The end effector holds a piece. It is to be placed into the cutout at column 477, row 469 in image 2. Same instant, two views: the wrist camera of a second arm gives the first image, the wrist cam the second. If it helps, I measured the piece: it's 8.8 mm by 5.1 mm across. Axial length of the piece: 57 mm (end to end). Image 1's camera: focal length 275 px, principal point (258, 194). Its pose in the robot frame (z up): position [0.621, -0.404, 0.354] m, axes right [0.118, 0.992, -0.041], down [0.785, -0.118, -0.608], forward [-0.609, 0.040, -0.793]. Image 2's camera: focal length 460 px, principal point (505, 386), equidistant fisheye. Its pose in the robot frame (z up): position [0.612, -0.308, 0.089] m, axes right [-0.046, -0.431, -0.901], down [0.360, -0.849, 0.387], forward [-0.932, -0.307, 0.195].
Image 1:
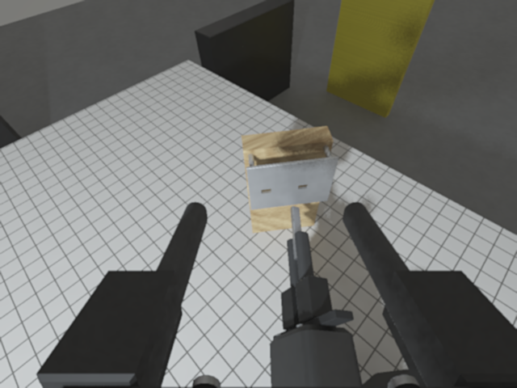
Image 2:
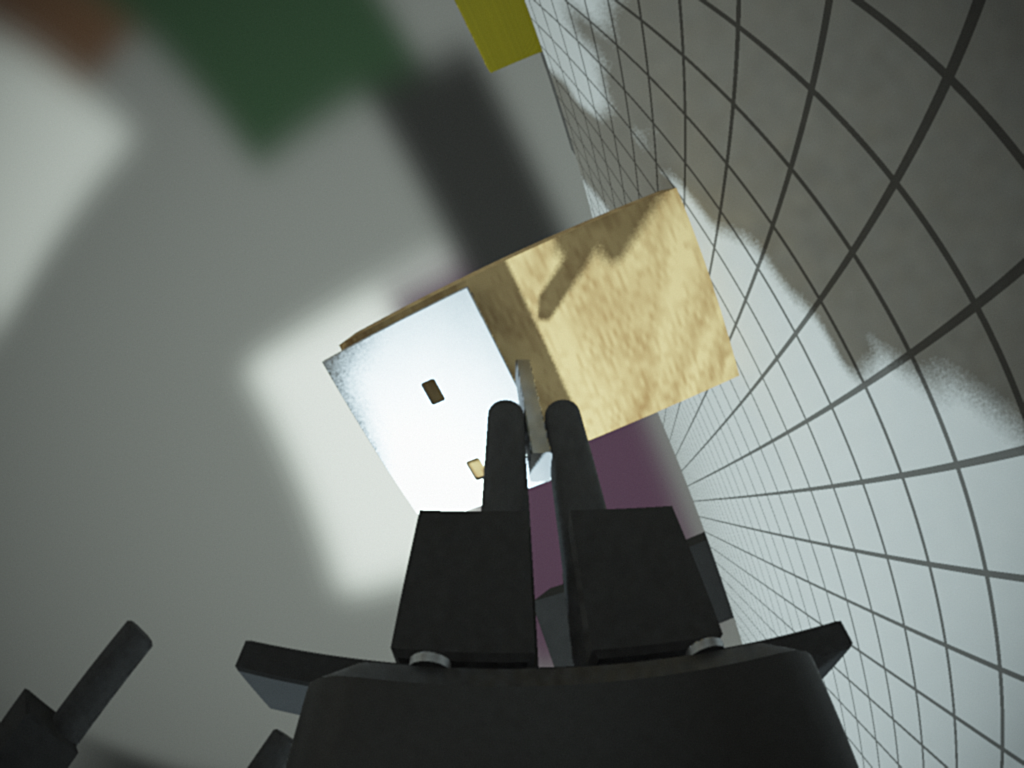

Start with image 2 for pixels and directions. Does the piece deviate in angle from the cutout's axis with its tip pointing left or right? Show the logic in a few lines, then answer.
Tip at (522, 370)
50 mm back along its center line: (537, 451)
If it were straight, that would be at (520, 436)
The difference has a component of 20.2 px right
At about 3.92 px/mm, that's 20.2 / 3.92 = 5.2 mm
Its tail end leans asin(5.2 / 50) = 6° that way, so its tip points left
Answer: left
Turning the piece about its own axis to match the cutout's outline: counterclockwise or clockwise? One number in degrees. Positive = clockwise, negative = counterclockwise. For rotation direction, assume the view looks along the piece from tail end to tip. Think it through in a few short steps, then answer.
Across its tip, its midline runs from (515, 371) to (529, 370)
Matched to the cutout, that would run from (516, 373) to (529, 367)
So it's rolled about 26° clockwise
Answer: -26
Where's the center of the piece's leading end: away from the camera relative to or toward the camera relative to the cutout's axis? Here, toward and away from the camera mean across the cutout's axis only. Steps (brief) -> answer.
Image 2: tip at (522, 370), cutout at (477, 469)
Image 1: tip at (294, 207), cutout at (266, 191)
Let g be the gap along the axis, d the offset away from image 2's camera, and s the offset to the right in image 2
s ≈ 11.6 mm
In image 2 it looks -36.7 mm out along the axis: 0.53 g + 0.85 d - 0.05 s = -36.7
In image 1 it looks 22.5 mm out along the axis: 0.79 g - 0.38 d + 0.48 s = 22.5
Solving: g = 0.8 mm, d = -43.0 mm
Answer: toward
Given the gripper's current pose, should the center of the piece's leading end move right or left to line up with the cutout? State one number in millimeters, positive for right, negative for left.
-11.6
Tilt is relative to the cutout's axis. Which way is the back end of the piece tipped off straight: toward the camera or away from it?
The back end is tipped away from the camera.
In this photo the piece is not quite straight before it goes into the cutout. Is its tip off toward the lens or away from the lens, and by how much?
Toward the lens, 4°
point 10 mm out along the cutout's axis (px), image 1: (267, 199)
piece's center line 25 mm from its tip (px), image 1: (296, 228)
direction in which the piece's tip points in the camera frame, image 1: [0.00, -0.82, 0.57]
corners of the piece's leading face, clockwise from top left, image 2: (515, 359), (530, 359), (529, 381), (515, 382)
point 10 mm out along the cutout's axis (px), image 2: (474, 483)
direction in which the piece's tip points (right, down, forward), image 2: [-0.05, -0.44, 0.90]
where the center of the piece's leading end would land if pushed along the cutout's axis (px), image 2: (522, 370)
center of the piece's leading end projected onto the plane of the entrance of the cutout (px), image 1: (294, 207)
